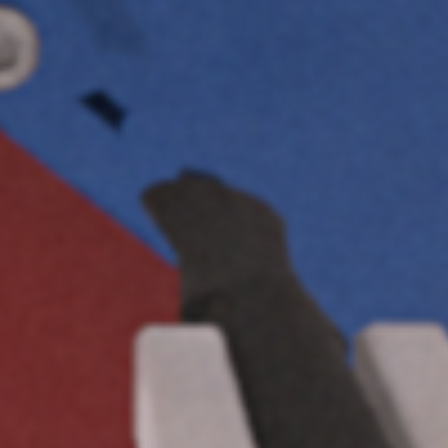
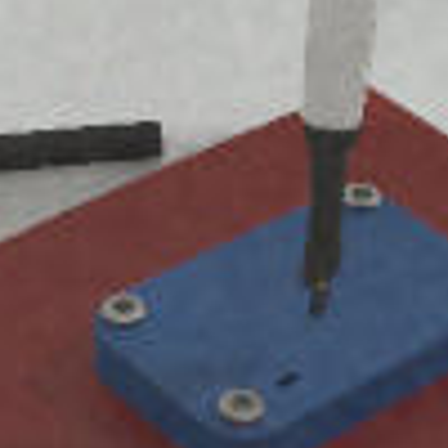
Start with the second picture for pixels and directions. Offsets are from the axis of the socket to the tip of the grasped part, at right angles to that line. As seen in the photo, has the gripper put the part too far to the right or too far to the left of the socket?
It has put it too far to the right.
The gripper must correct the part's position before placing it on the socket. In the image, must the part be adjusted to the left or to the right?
To the left
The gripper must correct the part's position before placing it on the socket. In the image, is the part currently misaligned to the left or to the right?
To the right
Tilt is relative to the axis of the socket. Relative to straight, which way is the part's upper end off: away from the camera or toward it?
Its upper end is off away from the camera.
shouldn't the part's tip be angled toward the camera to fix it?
no
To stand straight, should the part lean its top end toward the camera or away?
toward
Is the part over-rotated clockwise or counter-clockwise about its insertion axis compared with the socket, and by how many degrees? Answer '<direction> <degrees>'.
counter-clockwise 24.2
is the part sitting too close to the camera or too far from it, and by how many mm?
too far from the camera, 6.3 mm
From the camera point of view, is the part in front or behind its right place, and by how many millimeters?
Behind, 6.3 mm
